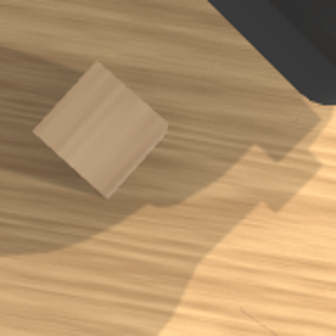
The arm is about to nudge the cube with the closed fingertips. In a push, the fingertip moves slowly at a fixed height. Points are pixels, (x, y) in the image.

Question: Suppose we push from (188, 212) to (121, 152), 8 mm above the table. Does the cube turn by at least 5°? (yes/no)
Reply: no
